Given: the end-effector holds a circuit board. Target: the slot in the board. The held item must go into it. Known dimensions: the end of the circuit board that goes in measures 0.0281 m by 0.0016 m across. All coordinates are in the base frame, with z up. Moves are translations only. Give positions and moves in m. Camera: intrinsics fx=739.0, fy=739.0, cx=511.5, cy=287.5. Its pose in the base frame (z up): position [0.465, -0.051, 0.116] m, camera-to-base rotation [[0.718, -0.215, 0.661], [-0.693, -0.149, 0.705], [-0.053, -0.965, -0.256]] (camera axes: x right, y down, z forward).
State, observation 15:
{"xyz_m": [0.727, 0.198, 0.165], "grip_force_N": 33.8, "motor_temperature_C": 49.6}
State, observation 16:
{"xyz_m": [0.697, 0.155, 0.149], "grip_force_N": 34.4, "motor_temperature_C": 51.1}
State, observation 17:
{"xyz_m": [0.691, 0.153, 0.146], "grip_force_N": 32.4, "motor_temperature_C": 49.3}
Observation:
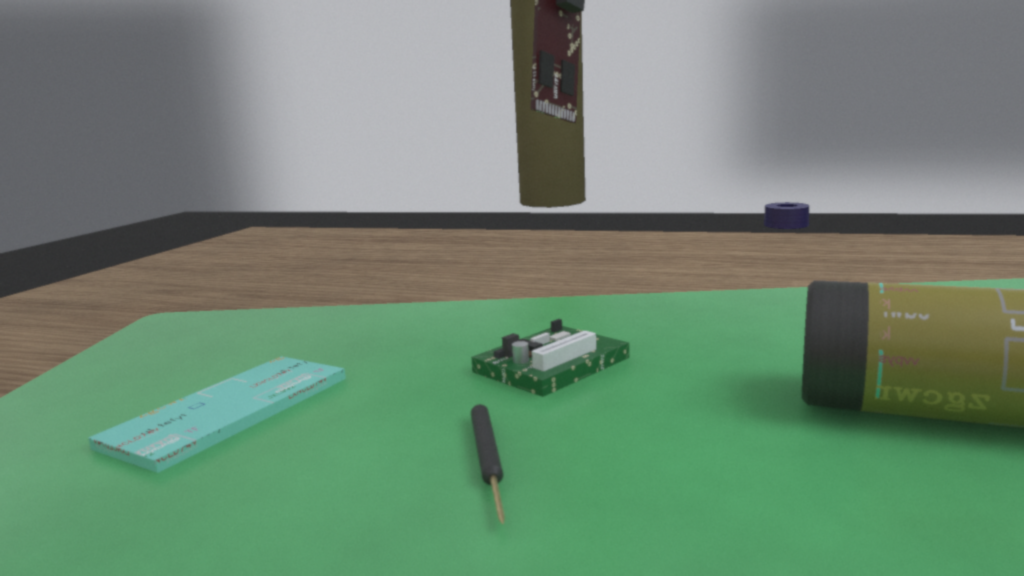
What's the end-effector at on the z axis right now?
0.146 m
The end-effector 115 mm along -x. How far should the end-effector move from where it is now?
[-0.115, 0.000, 0.000]
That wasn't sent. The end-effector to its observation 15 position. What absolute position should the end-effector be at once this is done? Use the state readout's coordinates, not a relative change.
[0.727, 0.198, 0.165]
